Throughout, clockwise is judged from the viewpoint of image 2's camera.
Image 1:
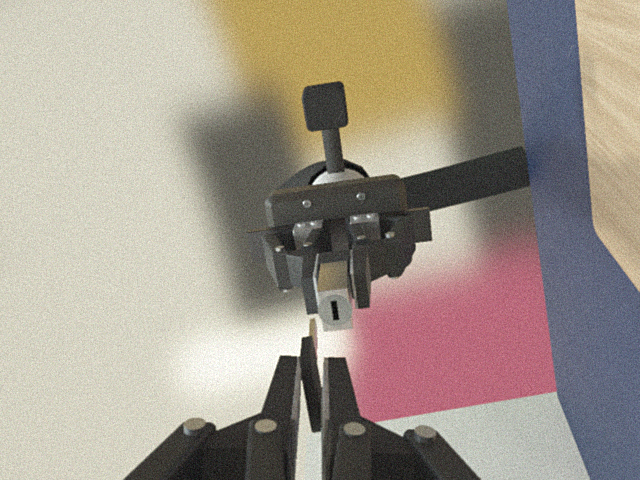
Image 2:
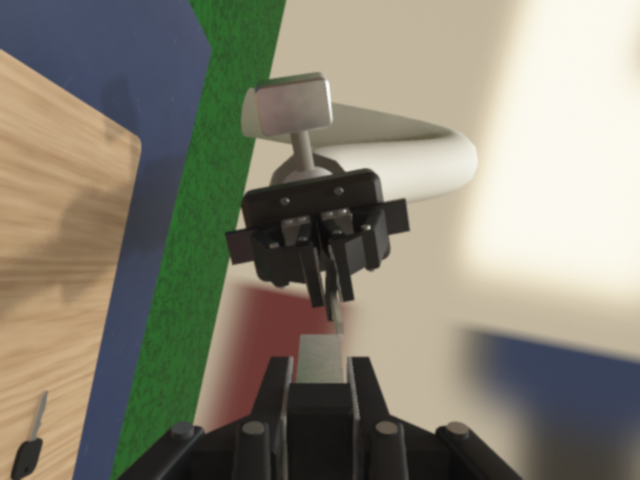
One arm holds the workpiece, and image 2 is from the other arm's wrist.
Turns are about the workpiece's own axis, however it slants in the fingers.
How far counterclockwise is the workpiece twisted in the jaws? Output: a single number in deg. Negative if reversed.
-11
